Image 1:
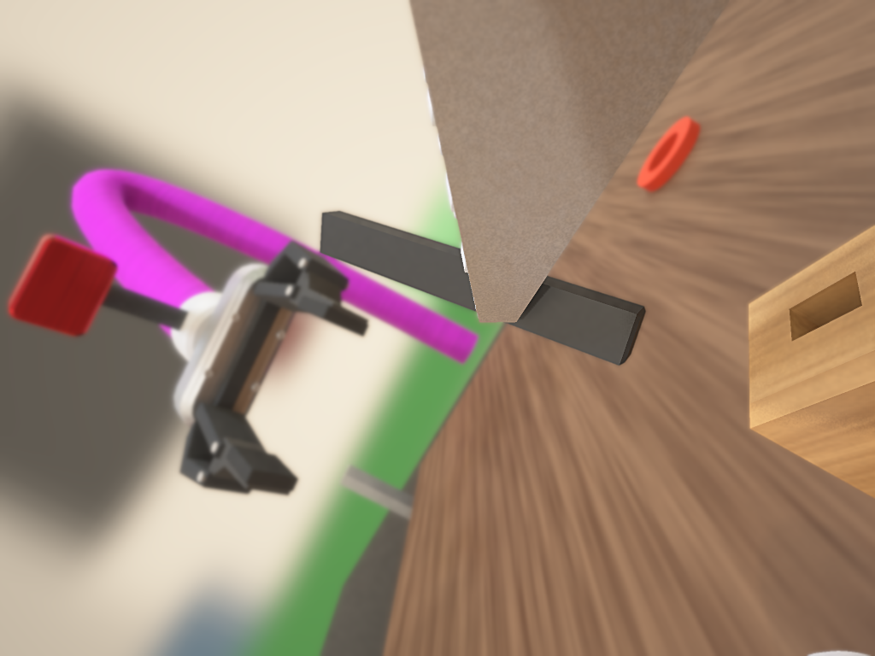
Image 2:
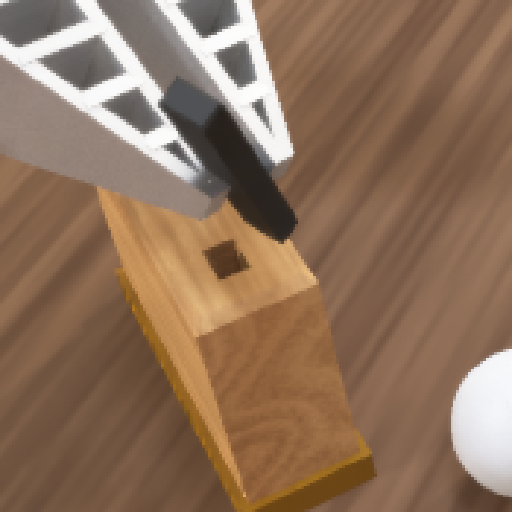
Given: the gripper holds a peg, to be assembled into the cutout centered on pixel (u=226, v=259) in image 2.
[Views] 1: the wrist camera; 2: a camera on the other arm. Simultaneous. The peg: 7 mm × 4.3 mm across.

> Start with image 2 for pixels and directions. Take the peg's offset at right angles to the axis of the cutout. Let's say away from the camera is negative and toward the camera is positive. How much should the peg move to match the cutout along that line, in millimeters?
-11.1 mm

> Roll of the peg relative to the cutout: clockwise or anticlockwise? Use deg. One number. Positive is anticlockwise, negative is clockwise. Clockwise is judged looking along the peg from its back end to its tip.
+26

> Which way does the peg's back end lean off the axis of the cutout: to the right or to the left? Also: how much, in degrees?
7° left

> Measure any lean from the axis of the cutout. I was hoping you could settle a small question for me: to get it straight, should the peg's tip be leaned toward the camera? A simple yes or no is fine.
Yes
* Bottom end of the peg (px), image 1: (635, 337)
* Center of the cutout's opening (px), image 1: (822, 307)
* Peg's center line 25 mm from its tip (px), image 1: (464, 278)
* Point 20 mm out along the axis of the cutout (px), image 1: (674, 219)
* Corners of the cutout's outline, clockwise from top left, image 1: (789, 308), (855, 271), (862, 305), (791, 341)
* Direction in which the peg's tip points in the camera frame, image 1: [0.83, 0.34, -0.44]
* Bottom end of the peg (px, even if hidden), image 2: (272, 222)
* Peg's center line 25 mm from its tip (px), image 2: (237, 172)
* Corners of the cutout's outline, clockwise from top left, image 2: (201, 251), (232, 238), (250, 267), (219, 280)
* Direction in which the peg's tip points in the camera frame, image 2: [0.01, 0.36, 0.93]
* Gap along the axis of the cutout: 14.5 mm
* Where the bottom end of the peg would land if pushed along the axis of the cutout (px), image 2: (290, 290)
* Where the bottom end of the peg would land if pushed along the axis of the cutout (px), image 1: (732, 391)
